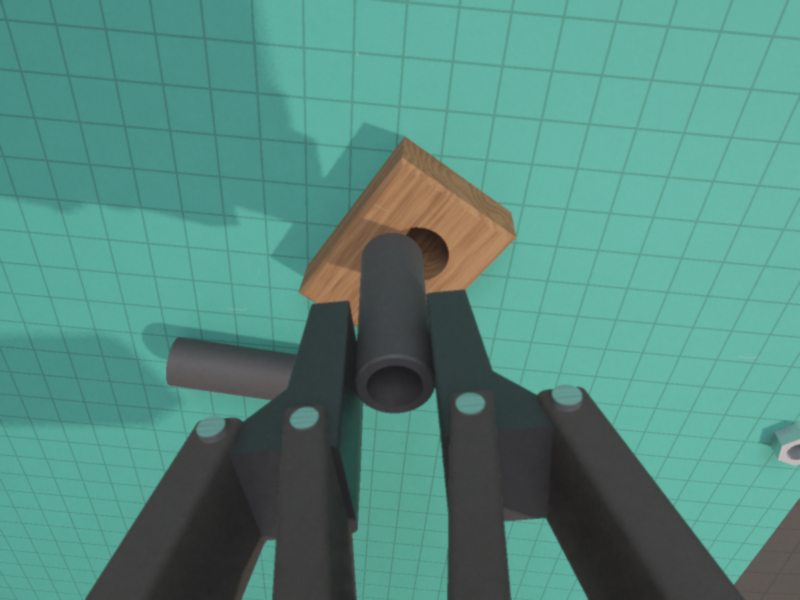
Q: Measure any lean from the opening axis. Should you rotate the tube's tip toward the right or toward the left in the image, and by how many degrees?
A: Toward the right, 5°
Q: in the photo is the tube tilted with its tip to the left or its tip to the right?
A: left
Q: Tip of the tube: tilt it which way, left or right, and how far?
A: 5° to the right
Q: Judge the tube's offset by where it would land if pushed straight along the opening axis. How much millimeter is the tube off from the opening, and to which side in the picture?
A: 6.7 mm to the left
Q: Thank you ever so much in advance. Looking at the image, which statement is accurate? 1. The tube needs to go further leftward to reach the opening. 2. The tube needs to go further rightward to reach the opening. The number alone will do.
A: 2
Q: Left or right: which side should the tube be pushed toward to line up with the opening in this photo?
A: right
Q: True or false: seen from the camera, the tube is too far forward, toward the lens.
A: False
